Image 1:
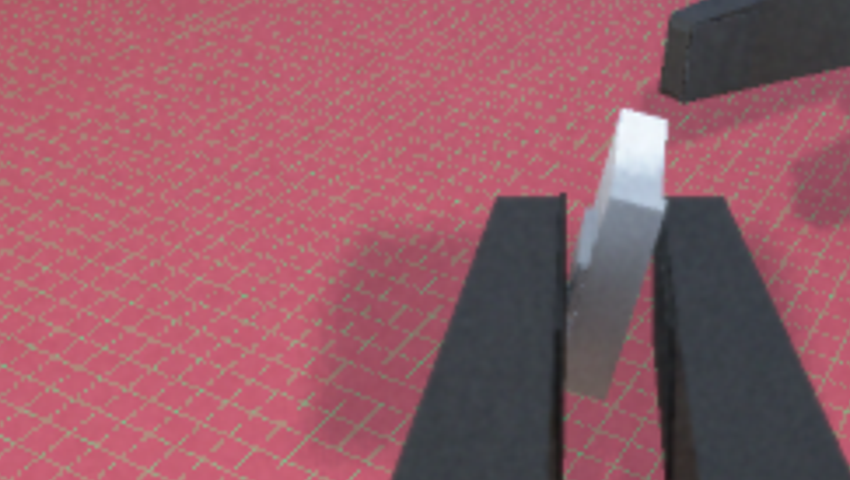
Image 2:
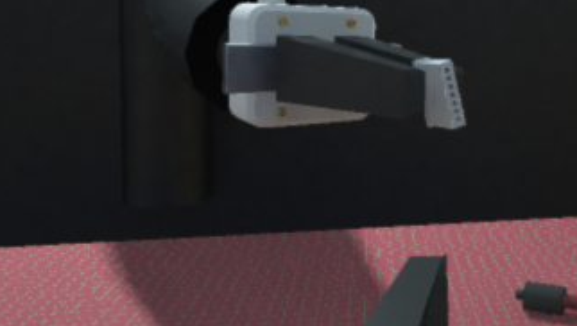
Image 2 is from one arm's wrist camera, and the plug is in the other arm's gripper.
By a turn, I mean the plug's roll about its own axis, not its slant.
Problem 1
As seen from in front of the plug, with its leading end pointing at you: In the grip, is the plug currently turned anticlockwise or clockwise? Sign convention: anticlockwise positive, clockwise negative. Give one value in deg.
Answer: 14
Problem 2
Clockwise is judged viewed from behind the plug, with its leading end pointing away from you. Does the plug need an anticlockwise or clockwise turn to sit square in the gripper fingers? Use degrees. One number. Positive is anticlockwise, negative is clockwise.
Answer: 14
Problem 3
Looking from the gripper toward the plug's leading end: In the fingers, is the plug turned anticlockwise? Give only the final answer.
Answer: No
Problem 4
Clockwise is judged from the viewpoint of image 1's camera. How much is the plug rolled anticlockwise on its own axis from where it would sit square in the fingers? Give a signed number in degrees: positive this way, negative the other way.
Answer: -14
